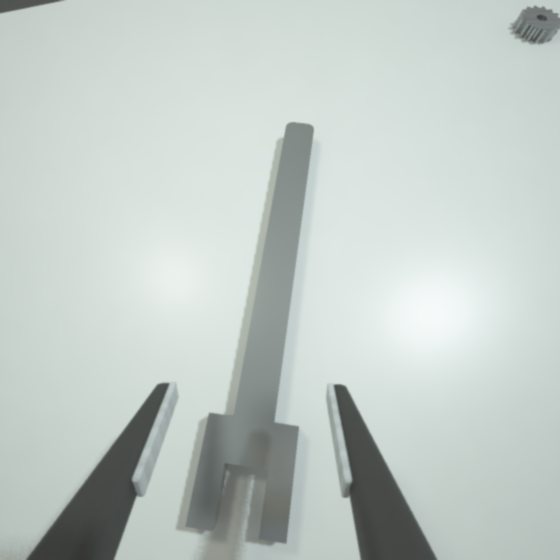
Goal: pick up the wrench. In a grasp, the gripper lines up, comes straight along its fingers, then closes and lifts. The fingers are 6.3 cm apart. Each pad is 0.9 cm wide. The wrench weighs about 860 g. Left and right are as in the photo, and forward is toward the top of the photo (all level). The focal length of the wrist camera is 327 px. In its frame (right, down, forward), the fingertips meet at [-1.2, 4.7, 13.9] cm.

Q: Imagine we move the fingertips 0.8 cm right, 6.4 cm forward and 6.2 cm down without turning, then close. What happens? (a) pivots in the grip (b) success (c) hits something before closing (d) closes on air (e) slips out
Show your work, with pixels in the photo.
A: Open fingertips: [227, 295] and [320, 296]
Their height above the table: 1.0 cm
Way in: clear.
The fingers overlap it by 1.2 cm from their tips.
Width at the pads: 2.5 cm
Once gripped, the pads press on it about 10° from head-on.
Weight: about 860 g
Center of mass: [273, 300]
The pads can hold that.
Answer: b
